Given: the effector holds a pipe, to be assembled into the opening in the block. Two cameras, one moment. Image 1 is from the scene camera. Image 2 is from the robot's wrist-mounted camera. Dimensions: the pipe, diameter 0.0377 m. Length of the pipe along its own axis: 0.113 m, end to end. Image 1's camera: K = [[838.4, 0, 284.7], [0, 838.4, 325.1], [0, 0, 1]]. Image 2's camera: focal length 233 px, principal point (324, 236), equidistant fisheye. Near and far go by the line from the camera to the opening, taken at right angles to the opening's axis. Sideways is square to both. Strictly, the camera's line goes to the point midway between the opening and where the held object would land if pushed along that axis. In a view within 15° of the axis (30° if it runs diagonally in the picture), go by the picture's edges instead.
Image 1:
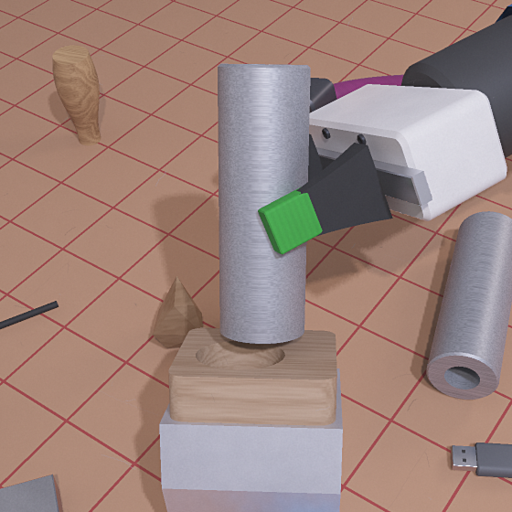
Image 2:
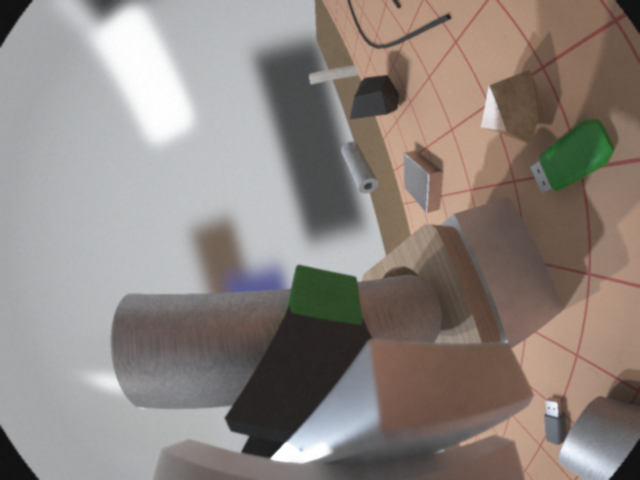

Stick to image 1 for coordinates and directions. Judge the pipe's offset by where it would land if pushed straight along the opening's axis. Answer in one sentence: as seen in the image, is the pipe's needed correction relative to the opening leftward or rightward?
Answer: Its needed correction is leftward.
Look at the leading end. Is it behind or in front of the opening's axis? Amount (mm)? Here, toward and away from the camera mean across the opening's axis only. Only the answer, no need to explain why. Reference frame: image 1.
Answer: behind, 10.4 mm
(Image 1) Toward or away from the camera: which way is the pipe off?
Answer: Away from the camera
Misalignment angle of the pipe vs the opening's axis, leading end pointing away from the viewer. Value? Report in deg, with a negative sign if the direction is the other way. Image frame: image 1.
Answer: 1
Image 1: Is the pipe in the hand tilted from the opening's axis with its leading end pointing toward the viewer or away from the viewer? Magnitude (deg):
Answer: away, 1°
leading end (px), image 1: (262, 330)
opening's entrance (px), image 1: (240, 354)
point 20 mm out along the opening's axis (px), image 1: (240, 310)
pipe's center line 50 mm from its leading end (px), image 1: (263, 218)
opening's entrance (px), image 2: (401, 302)
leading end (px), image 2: (409, 314)
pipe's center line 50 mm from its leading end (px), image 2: (311, 338)
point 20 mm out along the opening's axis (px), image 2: (372, 308)
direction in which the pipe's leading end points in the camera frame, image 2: [0.90, 0.00, 0.44]
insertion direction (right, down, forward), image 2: [0.89, 0.01, 0.45]
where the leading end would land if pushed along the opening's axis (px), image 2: (420, 310)
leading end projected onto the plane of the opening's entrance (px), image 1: (262, 347)
